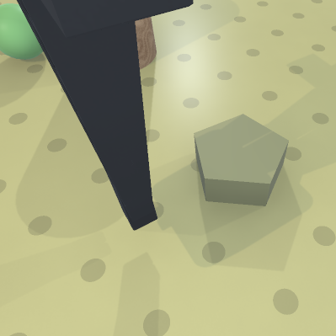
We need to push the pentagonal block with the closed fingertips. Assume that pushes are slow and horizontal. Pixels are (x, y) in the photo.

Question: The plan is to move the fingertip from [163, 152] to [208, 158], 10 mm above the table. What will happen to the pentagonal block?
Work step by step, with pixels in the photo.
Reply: In the photo, it goes mostly right.
The center of mass is at [239, 160].
The push's line passes through the center of mass.
Pushing right, through the center of mass, slides it with almost no turn.
Answer: It slides along with almost no turn.
